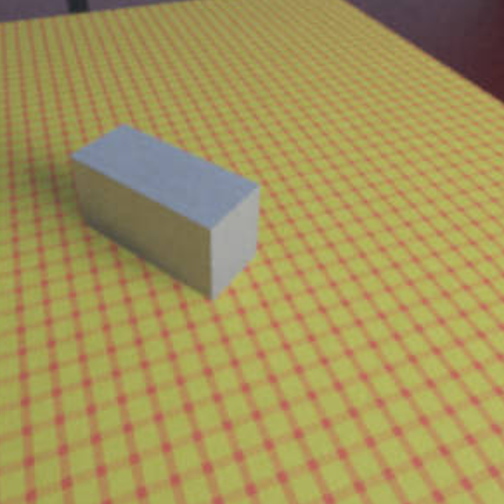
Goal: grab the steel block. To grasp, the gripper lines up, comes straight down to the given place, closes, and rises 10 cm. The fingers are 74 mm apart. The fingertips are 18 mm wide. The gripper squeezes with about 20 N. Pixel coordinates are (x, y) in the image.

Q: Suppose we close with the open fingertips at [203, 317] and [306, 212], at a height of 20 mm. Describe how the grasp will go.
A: The fingers miss it, and close on air.
